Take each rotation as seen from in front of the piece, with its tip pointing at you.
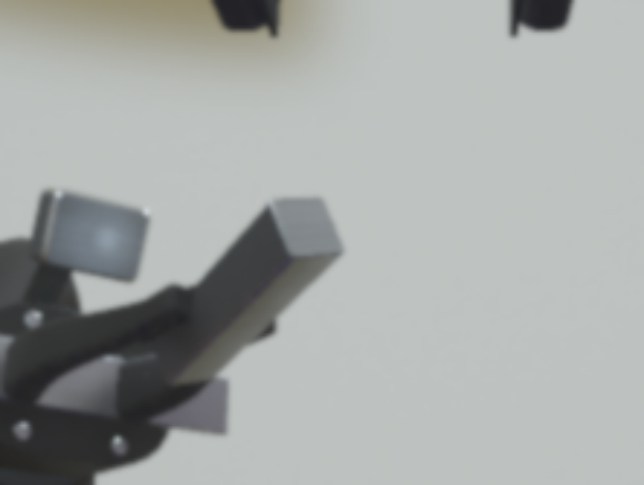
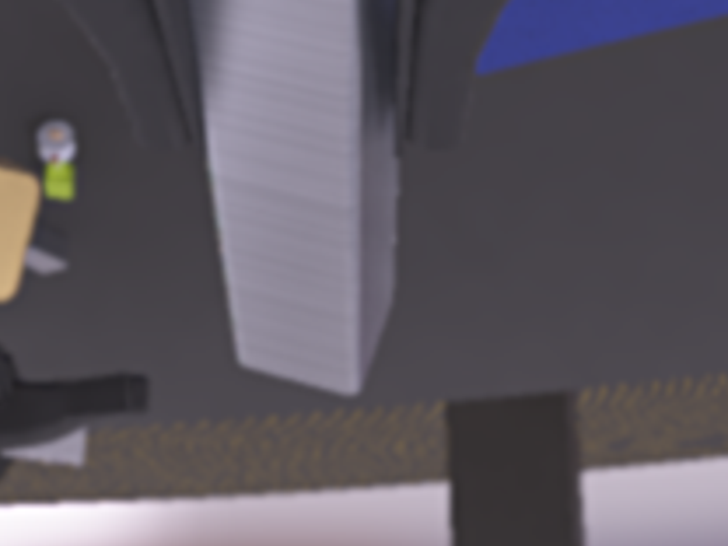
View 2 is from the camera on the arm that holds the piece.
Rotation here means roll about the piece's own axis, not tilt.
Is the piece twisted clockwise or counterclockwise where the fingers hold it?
Counterclockwise
